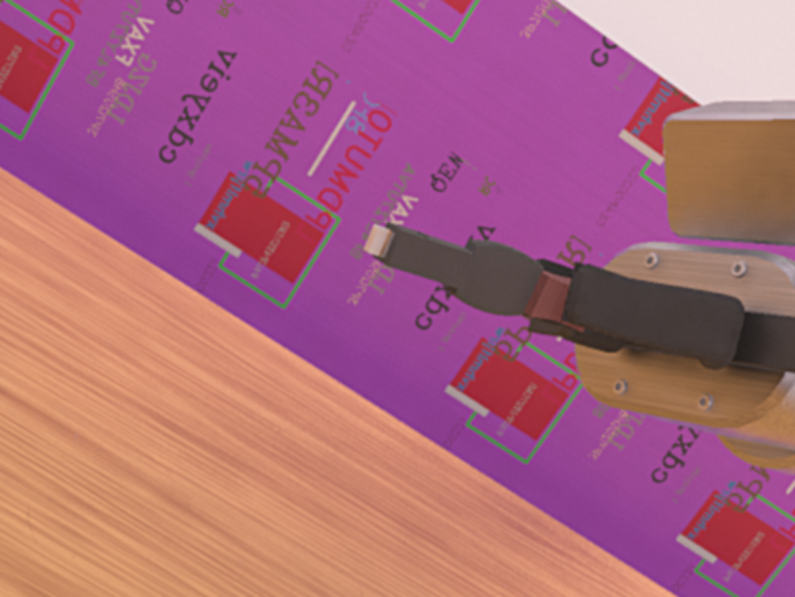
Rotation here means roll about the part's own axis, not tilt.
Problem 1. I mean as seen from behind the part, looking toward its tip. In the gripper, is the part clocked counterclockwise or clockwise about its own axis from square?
Counterclockwise
